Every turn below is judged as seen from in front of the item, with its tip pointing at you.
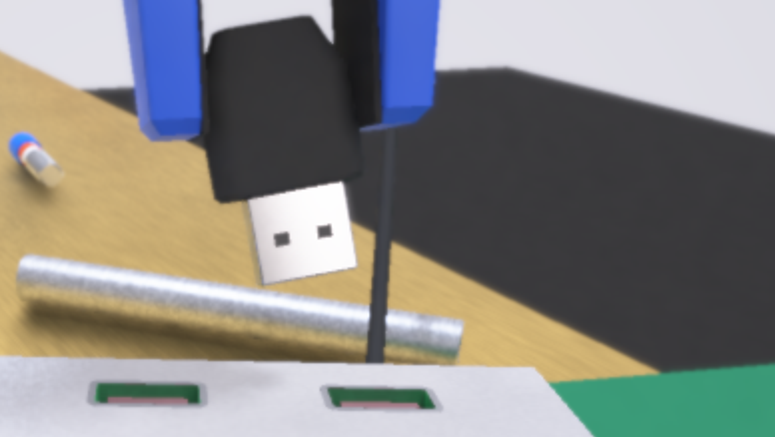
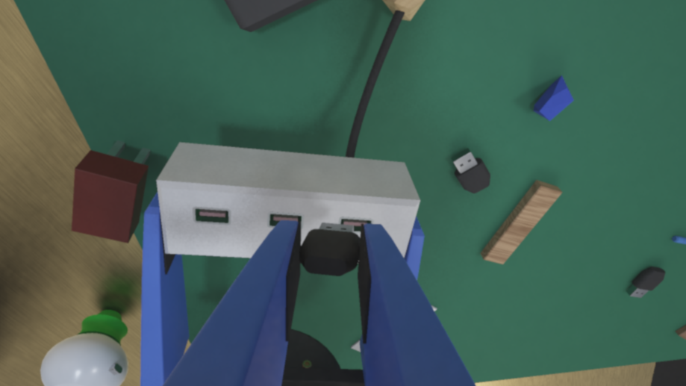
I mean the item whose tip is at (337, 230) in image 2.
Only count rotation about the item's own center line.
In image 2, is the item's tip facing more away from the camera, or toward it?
Away
